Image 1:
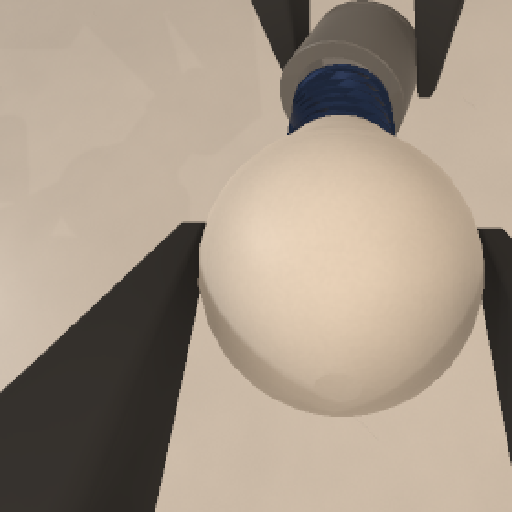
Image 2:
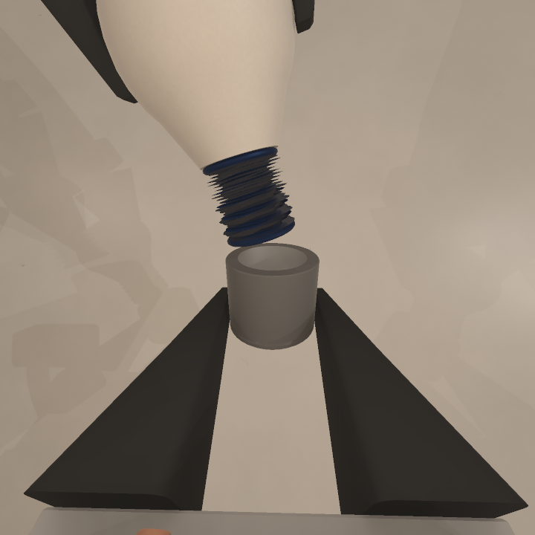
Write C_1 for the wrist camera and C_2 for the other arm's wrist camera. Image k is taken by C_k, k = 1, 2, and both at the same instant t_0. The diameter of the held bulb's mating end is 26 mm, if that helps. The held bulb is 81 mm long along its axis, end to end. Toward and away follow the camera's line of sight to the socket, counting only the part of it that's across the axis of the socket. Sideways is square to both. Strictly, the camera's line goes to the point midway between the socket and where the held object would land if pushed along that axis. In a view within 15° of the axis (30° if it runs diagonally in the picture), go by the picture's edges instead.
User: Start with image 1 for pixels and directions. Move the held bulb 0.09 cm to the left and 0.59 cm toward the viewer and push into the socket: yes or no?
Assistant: No. That move goes the wrong way. Tilt the held bulb's back end 14° to the left and 7° away from the viewer, pivoting on its leading end. Shift the held bulb 0.09 cm to the left and 0.59 cm away from the viewer. Then slide it straight in.
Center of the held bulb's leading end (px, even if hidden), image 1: (341, 106)
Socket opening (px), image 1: (340, 101)
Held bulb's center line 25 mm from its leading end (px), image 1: (340, 162)
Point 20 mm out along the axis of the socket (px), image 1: (318, 140)
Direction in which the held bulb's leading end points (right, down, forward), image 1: [0.05, -0.57, 0.82]
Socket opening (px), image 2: (272, 256)
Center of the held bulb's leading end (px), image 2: (261, 234)
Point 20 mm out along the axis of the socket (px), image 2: (272, 204)
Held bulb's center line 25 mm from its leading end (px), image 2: (240, 161)
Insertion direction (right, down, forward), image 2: [0.00, 0.93, 0.37]
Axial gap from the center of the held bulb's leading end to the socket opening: 1.02 cm
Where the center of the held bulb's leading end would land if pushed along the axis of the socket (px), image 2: (261, 260)
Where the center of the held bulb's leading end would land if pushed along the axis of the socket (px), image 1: (351, 87)

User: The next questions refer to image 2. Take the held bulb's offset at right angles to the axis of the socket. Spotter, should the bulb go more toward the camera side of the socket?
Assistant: No

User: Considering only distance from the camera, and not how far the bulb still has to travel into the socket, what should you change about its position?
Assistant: Move it farther from the camera
